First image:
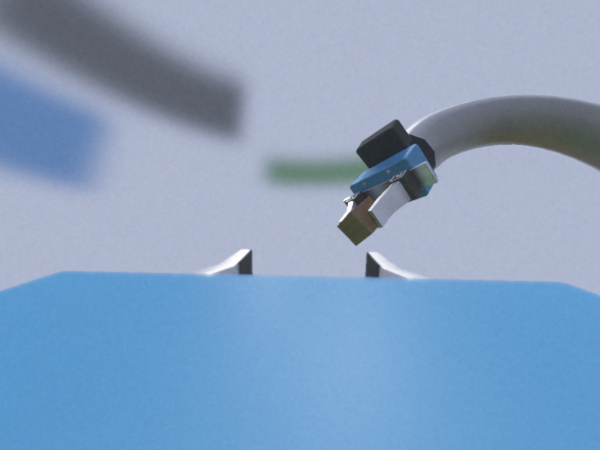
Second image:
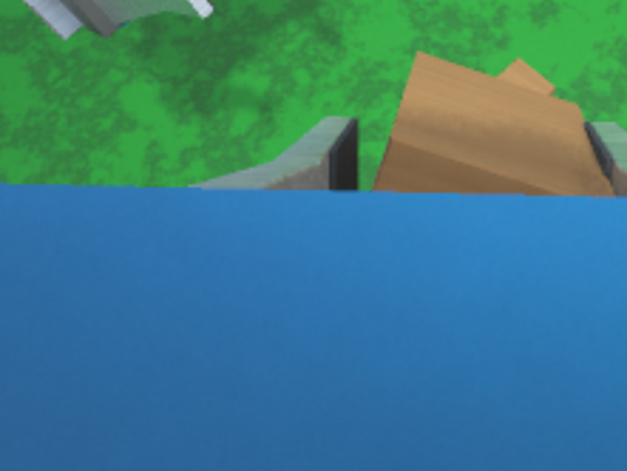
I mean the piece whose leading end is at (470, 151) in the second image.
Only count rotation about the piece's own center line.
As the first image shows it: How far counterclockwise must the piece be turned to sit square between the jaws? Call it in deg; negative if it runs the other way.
-18.0

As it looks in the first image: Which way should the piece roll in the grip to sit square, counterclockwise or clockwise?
Clockwise

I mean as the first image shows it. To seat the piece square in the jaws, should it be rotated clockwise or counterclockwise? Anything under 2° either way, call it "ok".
Clockwise
